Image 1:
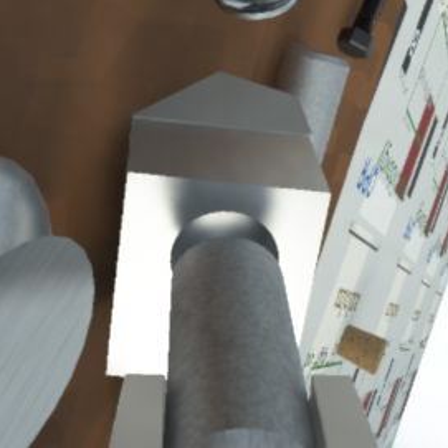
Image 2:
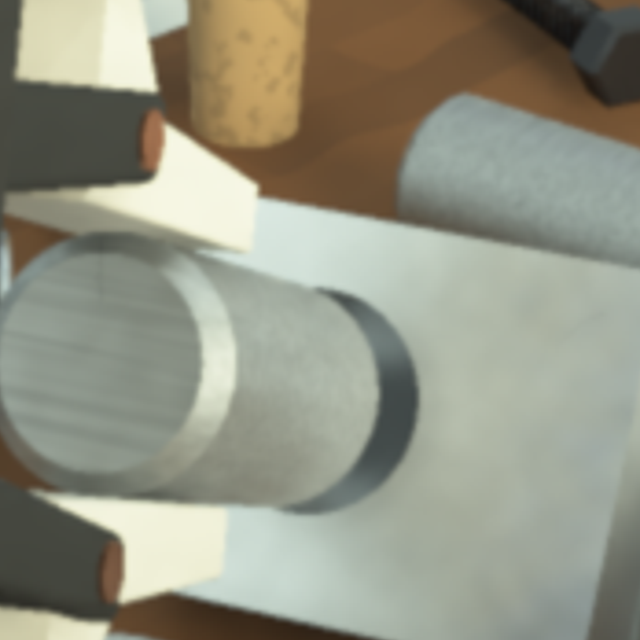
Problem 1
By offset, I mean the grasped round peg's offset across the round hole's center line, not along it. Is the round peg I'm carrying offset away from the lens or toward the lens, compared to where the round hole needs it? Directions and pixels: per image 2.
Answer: It's offset away from the lens.

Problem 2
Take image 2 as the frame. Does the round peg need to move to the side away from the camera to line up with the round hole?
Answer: No

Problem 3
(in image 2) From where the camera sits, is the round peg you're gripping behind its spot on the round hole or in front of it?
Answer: Behind
